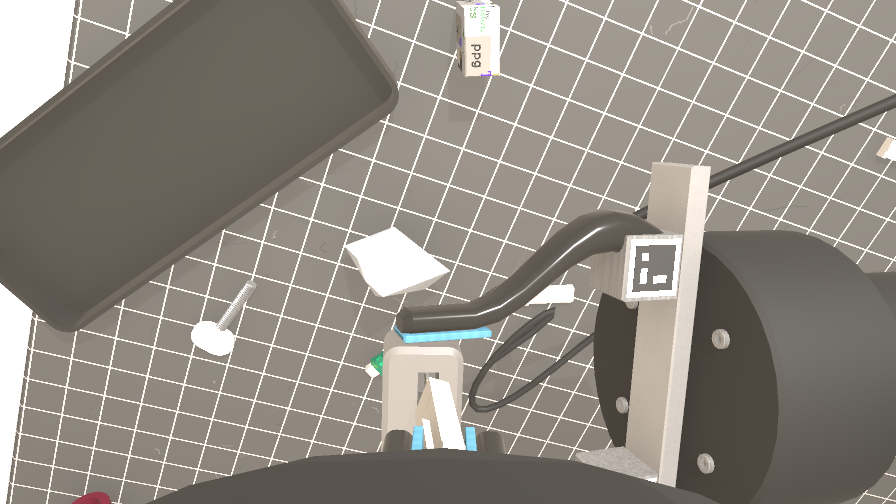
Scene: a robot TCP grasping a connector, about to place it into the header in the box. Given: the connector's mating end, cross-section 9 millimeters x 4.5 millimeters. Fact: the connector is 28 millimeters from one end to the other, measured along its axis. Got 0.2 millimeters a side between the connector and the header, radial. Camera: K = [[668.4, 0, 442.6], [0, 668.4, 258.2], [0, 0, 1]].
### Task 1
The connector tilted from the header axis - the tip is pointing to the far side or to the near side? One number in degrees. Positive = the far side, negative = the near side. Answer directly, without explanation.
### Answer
-6

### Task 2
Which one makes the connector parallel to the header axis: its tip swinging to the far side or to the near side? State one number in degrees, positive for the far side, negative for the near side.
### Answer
6

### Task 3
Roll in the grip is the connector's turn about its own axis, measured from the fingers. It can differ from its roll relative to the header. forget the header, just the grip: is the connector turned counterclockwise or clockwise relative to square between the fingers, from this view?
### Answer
clockwise

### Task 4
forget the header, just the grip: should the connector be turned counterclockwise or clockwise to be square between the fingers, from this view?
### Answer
counterclockwise

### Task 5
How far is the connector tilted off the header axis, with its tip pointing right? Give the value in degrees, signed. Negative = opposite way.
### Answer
-2

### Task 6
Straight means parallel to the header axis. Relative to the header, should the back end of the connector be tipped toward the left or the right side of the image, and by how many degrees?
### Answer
Toward the left side, 2 degrees

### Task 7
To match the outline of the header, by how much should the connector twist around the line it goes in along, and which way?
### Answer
Anticlockwise, 18°.

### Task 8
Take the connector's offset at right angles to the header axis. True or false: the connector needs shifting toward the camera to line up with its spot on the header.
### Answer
False

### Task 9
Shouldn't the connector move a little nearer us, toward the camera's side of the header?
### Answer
No

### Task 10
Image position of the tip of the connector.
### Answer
(431, 397)

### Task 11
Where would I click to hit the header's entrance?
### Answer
(427, 391)

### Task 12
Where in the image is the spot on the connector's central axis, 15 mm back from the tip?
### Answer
(438, 434)

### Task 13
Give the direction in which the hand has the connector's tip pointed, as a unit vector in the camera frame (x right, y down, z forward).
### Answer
[-0.11, -0.29, 0.95]

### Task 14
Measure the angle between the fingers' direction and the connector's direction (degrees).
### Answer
9 degrees

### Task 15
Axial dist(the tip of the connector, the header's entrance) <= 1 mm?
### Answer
No

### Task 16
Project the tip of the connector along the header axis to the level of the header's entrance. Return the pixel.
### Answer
(428, 375)

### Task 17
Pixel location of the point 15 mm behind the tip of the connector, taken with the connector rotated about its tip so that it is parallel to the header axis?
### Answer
(435, 428)
